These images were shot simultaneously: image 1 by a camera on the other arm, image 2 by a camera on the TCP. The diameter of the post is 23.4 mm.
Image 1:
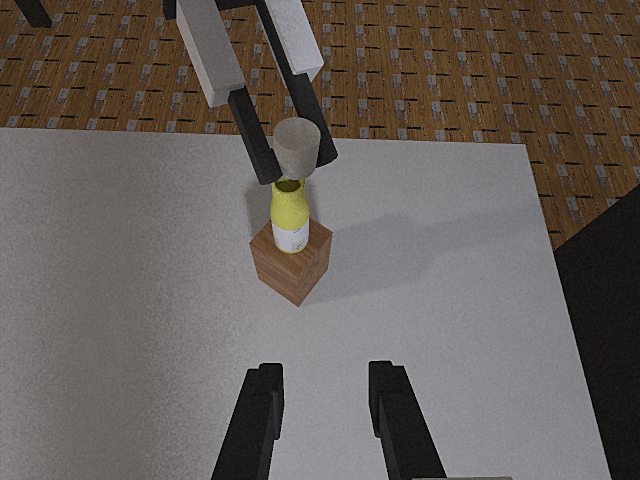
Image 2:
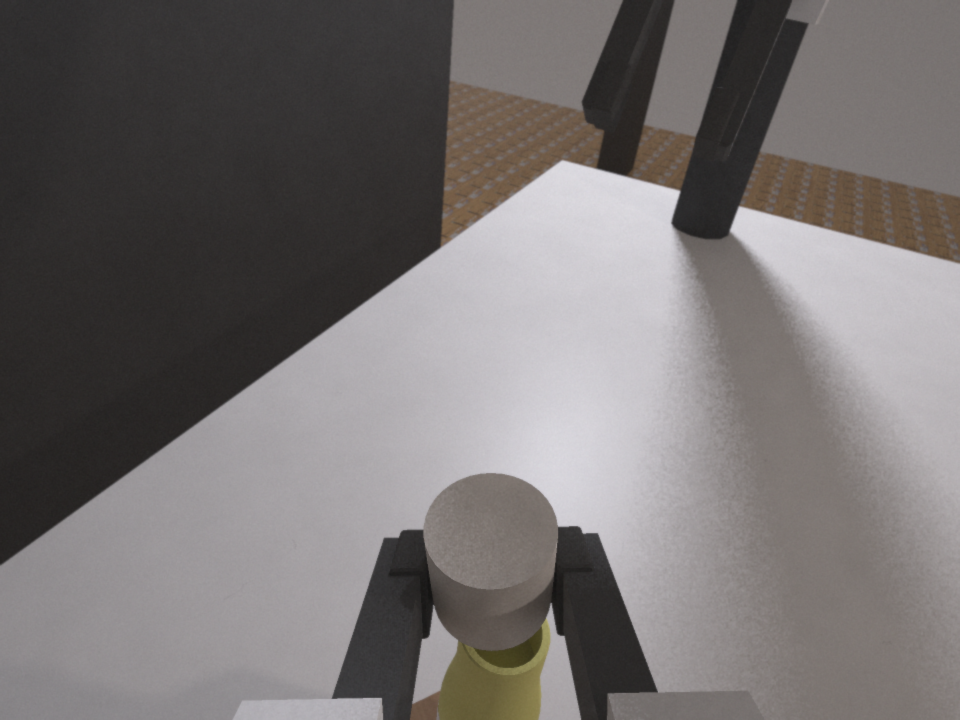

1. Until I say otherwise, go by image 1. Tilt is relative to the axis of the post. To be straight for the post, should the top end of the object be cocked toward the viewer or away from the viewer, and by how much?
Toward the viewer, 5°

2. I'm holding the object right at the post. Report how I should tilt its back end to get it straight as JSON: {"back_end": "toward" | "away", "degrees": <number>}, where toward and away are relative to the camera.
{"back_end": "toward", "degrees": 5}

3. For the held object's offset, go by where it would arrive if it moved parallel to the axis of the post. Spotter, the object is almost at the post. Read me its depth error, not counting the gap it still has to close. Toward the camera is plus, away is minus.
-1.8 mm

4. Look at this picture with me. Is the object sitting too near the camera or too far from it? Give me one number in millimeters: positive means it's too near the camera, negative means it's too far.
-1.8 mm

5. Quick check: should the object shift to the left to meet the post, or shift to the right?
It should shift to the left.

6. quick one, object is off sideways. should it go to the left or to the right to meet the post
to the left

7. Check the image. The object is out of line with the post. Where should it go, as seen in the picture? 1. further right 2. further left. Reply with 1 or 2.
2

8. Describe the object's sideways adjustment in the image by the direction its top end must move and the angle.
Left, 5°

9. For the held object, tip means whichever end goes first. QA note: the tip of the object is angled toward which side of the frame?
Left
